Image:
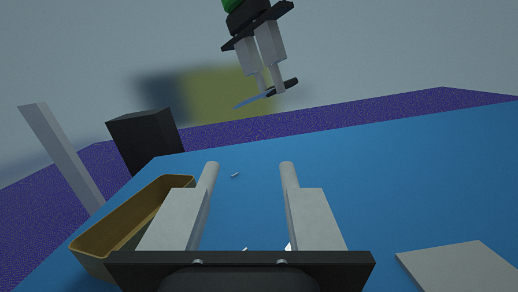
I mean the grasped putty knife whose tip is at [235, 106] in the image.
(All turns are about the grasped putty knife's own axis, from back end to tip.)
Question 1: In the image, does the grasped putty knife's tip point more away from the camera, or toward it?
toward

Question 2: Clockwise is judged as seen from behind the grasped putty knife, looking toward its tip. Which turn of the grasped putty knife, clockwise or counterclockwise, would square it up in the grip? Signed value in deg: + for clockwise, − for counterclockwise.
-13

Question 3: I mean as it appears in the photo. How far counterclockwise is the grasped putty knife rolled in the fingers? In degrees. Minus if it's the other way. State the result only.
13
